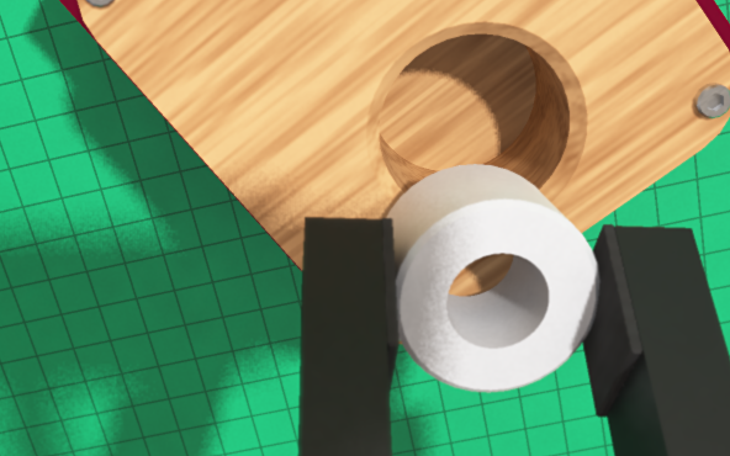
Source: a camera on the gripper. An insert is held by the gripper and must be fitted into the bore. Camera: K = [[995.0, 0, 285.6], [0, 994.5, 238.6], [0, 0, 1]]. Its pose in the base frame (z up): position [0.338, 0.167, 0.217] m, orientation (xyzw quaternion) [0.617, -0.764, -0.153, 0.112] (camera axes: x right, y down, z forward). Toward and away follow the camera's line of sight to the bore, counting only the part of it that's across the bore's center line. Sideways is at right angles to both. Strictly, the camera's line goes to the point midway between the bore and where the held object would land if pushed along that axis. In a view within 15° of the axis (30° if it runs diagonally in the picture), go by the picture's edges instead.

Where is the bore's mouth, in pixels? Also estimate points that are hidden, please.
[476, 132]
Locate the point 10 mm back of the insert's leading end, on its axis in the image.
[483, 278]
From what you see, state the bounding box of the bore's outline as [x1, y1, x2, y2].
[380, 36, 573, 222]
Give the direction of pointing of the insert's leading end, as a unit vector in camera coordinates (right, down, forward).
[-0.04, -0.33, 0.94]
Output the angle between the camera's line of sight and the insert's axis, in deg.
24°
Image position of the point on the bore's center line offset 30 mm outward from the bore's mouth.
[517, 203]
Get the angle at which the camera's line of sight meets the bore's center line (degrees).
18°
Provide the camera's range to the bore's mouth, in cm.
14.7 cm
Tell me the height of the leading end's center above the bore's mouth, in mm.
3 mm
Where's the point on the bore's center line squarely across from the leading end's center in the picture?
[479, 138]
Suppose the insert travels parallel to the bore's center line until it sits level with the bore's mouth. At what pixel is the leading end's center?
[465, 246]
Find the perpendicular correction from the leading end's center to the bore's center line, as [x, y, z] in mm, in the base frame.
[17.3, -4.2, 0.0]
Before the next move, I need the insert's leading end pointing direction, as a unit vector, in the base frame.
[-0.03, 0.07, -1.00]
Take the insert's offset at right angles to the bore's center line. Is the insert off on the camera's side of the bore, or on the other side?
the other side
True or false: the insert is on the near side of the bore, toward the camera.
False
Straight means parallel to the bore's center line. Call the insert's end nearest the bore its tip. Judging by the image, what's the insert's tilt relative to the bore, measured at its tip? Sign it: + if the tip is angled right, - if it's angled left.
-4°
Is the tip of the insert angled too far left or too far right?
Too far left
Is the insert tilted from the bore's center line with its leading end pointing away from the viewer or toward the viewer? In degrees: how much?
away, 1°
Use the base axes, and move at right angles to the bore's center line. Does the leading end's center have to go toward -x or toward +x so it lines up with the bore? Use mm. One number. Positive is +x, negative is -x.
17
